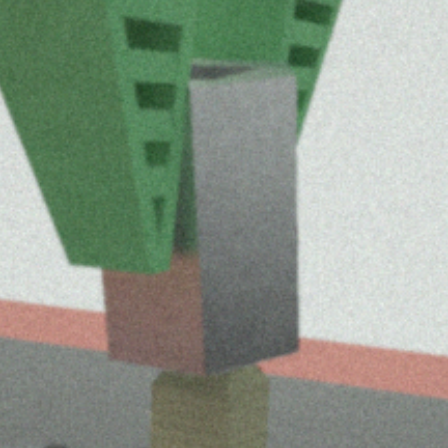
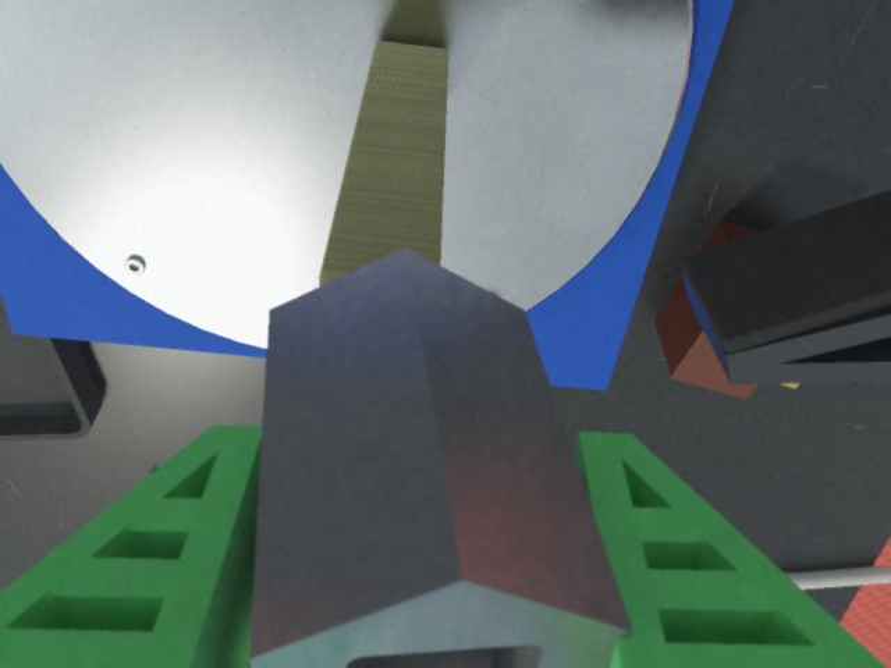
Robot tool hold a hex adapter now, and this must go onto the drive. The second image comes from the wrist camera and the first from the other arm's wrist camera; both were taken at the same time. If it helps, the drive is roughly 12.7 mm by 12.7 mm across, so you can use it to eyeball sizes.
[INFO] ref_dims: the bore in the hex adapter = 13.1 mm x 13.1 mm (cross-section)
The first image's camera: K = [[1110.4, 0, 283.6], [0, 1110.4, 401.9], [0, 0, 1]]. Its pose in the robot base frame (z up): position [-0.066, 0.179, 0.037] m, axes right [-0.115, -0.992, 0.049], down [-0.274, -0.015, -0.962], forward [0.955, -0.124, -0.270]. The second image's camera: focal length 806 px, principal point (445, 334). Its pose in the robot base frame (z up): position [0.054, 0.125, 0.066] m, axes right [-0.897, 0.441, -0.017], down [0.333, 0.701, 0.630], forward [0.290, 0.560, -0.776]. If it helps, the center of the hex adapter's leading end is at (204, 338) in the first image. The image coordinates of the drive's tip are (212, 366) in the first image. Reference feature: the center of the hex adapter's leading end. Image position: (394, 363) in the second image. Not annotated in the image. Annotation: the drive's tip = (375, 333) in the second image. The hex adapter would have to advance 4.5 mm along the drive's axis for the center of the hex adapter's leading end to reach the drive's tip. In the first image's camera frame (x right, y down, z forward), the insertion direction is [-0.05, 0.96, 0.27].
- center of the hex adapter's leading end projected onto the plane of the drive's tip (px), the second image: (397, 335)
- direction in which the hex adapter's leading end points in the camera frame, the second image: [-0.13, -0.64, 0.76]
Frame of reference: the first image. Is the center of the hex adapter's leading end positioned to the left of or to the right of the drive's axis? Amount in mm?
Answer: 1.2 mm left
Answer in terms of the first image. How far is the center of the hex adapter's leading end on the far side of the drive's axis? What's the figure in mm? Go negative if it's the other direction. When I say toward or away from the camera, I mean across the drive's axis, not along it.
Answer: -2.1
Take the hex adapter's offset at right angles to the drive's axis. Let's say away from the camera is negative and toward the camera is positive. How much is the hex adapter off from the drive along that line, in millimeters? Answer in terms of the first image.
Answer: +2.1 mm
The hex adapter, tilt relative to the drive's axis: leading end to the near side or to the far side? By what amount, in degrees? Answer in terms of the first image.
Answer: 8° to the far side
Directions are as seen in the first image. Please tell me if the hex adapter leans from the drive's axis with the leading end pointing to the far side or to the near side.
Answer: far side
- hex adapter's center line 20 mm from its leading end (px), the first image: (197, 193)
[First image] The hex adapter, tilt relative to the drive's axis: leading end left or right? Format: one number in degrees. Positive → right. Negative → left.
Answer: 4
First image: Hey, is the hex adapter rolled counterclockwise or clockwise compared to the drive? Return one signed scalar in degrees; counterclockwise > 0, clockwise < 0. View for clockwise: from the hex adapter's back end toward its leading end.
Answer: 0
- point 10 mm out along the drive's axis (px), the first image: (214, 296)
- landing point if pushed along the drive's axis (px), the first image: (203, 370)
